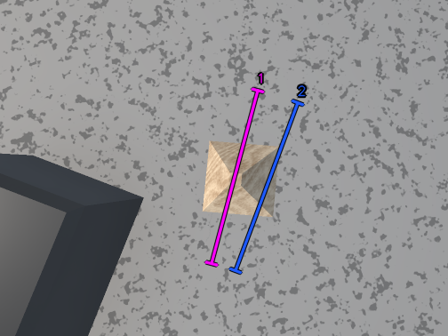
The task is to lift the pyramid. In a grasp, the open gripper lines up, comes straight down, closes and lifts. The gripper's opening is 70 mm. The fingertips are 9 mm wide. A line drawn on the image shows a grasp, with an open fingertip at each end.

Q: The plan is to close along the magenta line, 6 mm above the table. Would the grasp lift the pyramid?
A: No.
